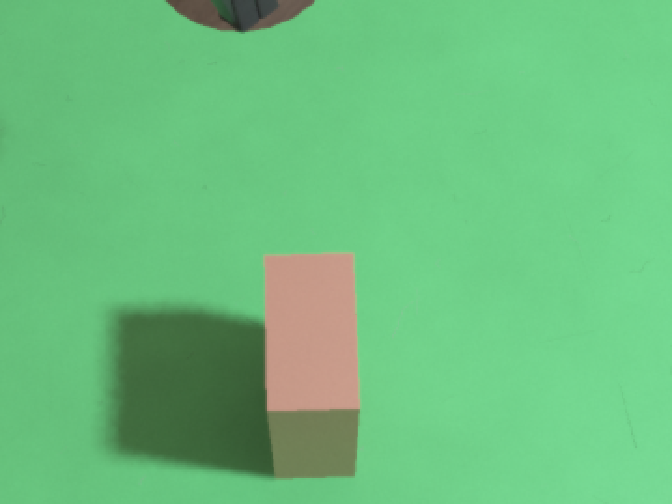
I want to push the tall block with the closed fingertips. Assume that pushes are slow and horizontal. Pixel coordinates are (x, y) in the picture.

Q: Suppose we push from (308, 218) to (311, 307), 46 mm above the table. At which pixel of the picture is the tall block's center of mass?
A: (312, 372)

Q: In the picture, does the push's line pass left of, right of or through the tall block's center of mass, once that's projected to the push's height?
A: Through it

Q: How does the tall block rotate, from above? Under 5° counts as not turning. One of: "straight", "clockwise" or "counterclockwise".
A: straight
